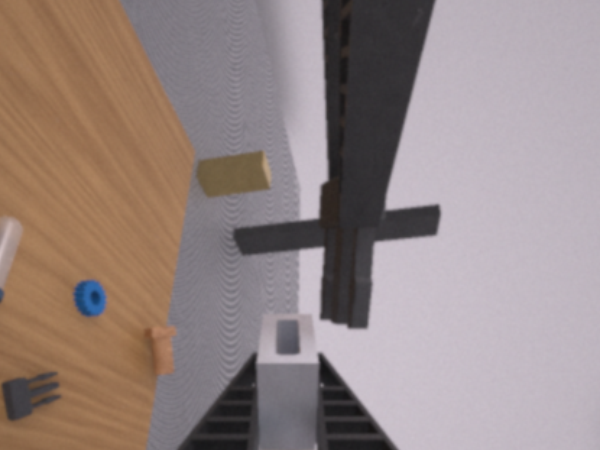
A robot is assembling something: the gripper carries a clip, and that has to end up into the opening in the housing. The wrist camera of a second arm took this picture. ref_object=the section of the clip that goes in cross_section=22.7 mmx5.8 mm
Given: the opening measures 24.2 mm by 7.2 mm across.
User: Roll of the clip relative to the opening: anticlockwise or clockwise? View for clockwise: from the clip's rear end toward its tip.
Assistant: anticlockwise
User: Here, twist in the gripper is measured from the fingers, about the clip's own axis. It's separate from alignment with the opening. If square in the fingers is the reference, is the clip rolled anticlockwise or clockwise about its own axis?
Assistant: anticlockwise
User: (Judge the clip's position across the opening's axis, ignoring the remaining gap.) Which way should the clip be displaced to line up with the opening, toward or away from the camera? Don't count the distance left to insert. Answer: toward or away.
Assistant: toward
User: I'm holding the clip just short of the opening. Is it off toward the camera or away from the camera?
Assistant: It's off away from the camera.
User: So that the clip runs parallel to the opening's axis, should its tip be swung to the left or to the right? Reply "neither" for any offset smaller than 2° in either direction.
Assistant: neither
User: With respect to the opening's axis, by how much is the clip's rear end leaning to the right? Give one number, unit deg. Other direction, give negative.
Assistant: 1
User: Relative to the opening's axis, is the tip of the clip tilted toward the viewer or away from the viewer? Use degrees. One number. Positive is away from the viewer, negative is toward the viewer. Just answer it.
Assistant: -17
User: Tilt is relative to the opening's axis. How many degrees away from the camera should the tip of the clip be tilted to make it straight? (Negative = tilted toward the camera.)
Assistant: 17°
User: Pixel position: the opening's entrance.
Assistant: (287, 335)
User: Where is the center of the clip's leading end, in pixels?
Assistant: (342, 324)
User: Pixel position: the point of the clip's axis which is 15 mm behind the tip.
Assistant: (345, 274)
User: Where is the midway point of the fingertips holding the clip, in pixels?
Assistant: (350, 208)
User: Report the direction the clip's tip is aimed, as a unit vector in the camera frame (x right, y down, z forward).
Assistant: [-0.04, 0.99, 0.15]
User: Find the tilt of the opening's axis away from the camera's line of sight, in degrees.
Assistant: 64
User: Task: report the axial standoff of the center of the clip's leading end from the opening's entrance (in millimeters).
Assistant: 3.1
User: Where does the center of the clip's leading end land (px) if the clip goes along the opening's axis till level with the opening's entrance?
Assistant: (341, 333)
